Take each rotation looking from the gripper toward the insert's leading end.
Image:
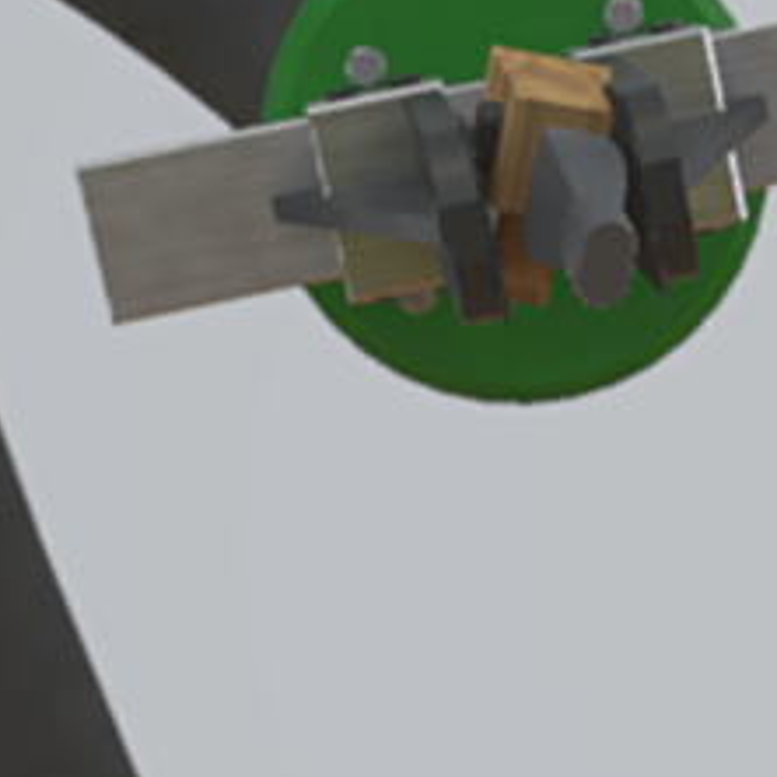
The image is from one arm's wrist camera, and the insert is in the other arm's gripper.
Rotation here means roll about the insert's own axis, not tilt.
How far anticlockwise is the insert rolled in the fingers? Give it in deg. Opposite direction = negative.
23
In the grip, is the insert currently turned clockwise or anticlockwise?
Anticlockwise
